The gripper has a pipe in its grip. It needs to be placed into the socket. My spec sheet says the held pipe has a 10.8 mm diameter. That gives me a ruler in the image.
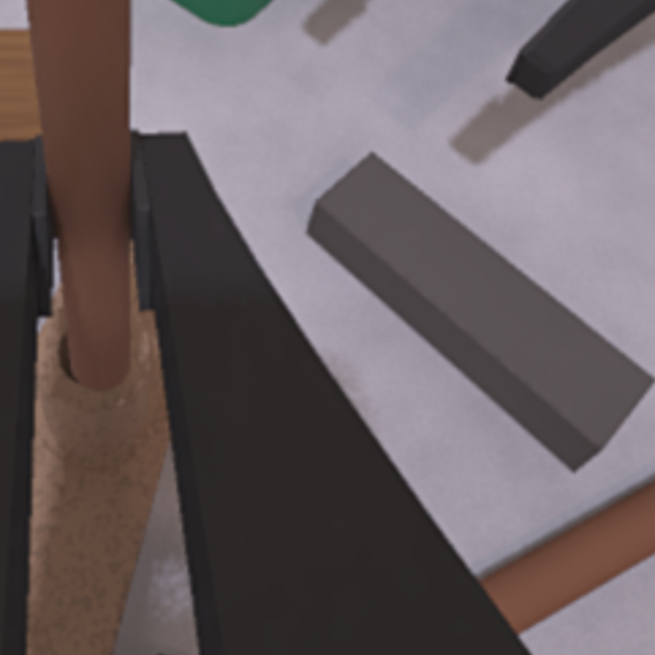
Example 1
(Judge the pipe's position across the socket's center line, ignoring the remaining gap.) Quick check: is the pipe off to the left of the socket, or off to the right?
It's off to the right.
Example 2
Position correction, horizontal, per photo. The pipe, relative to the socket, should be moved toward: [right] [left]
Left
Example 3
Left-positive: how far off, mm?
-1 mm
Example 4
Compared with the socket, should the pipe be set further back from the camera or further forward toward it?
Further back
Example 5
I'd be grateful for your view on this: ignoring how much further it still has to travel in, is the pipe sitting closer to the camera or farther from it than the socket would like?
closer
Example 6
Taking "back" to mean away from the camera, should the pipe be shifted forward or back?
back
